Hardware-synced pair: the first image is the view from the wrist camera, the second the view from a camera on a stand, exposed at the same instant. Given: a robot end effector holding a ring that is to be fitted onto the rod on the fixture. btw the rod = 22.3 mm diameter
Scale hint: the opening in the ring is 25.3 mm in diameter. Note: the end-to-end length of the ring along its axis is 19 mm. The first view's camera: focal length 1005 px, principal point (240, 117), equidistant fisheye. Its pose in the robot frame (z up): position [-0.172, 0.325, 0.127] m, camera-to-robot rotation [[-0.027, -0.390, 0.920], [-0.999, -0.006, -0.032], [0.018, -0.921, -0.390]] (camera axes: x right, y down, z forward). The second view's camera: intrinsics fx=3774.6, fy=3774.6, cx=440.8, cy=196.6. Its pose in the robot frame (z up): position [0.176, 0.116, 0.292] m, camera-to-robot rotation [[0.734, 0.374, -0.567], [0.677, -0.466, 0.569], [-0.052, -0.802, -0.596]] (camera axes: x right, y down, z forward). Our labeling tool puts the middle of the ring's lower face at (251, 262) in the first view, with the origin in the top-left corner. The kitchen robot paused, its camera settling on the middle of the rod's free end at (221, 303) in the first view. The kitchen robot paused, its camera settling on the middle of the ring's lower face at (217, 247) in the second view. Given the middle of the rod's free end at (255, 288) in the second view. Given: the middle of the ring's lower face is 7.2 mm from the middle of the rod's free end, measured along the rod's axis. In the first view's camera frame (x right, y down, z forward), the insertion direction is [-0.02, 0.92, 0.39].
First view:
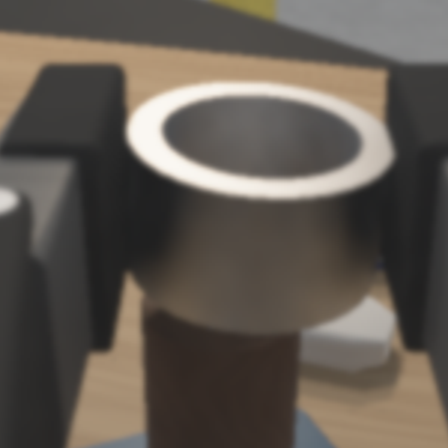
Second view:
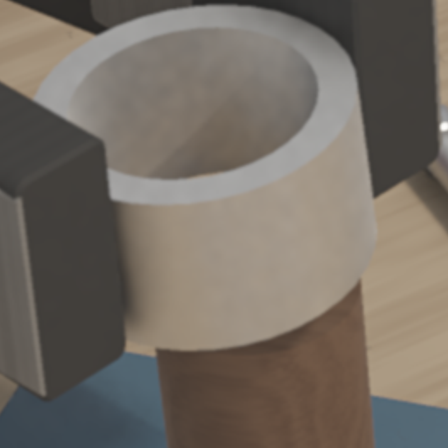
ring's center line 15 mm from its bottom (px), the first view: (259, 160)
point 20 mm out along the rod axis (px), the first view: (223, 172)
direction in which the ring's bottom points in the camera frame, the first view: [-0.07, 0.91, 0.40]
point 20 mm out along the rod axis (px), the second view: (239, 132)
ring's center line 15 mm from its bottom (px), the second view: (197, 131)
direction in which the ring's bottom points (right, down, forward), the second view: [0.10, 0.78, 0.61]
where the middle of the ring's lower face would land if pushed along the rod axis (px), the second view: (223, 302)
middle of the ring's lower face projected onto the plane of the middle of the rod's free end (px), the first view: (249, 307)
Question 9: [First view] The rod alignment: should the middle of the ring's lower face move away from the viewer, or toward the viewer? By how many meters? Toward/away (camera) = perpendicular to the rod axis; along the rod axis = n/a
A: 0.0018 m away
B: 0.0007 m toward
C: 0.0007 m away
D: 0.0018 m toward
C
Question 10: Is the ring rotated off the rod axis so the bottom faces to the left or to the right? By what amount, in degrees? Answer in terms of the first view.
left, 2.9 degrees
